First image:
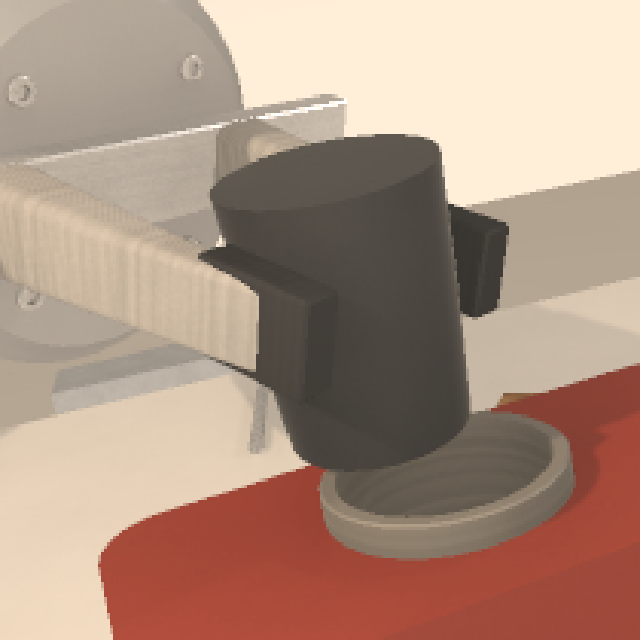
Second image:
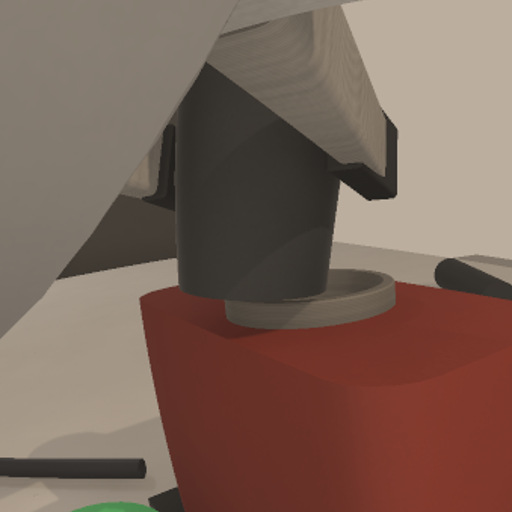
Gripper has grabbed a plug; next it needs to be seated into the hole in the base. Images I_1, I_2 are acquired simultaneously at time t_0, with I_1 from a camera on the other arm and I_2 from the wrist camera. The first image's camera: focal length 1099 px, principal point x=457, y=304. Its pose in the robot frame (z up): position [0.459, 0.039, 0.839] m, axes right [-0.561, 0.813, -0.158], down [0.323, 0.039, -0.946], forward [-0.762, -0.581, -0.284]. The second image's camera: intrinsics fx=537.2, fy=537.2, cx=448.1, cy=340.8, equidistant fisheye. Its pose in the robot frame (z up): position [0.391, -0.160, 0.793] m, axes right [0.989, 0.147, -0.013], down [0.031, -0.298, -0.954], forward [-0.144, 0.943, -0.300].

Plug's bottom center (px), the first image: x=380, y=420
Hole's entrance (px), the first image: x=443, y=462
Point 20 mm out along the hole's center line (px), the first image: x=421, y=334
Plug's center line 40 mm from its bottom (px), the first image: x=327, y=179
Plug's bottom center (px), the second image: x=252, y=286
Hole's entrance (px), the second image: x=308, y=283
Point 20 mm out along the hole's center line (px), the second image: x=303, y=190
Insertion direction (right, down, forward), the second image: [0.01, 0.95, 0.30]
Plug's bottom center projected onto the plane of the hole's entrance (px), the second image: x=254, y=299
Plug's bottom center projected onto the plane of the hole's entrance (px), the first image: x=383, y=436
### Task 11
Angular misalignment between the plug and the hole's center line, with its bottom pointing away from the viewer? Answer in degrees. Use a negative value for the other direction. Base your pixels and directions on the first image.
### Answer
+7
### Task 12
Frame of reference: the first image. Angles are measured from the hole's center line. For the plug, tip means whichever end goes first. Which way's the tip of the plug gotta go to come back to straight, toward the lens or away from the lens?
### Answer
Toward
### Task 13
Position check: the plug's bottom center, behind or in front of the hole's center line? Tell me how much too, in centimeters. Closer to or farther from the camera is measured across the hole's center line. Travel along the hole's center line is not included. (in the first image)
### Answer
Behind, 1.4 cm
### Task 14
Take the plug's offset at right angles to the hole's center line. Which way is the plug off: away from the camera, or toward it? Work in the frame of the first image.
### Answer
away
